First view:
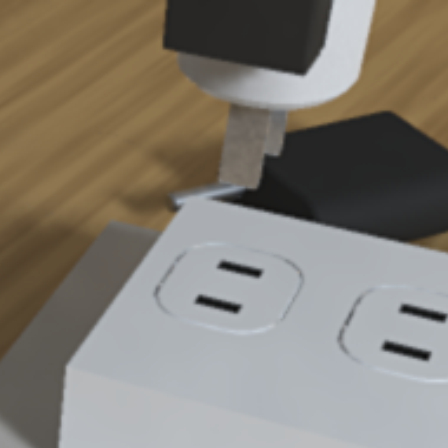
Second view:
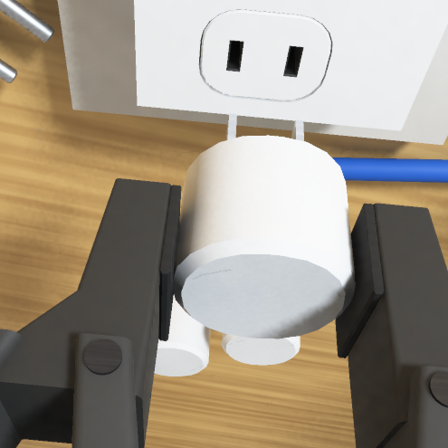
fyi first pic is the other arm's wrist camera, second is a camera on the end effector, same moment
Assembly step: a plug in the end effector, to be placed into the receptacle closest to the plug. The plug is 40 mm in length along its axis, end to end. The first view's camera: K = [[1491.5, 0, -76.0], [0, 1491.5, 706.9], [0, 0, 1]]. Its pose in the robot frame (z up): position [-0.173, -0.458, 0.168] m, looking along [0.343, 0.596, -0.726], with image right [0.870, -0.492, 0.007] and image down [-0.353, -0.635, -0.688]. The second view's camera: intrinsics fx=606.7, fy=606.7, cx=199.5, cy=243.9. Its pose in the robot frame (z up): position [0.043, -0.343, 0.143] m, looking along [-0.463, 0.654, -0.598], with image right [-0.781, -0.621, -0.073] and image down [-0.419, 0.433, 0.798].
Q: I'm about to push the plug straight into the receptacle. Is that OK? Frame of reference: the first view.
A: Yes. It's lined up and straight, so push it straight in.
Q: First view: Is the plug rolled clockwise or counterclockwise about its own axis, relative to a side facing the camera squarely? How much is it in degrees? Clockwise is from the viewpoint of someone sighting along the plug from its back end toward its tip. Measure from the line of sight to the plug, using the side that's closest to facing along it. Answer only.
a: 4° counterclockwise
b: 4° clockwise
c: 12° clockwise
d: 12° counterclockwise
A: c
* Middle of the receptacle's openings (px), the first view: (229, 286)
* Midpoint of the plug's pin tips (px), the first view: (249, 167)
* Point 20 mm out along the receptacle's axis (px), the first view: (248, 177)
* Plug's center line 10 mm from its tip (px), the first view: (260, 107)
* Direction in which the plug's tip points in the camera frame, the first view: [-0.01, 0.68, 0.73]
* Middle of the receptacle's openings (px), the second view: (264, 59)
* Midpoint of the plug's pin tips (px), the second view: (263, 127)
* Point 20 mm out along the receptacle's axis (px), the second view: (263, 121)
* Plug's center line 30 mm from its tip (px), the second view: (262, 251)
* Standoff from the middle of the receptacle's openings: 21.7 mm
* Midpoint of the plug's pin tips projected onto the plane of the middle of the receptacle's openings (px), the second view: (264, 59)
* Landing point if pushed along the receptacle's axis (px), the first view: (228, 286)
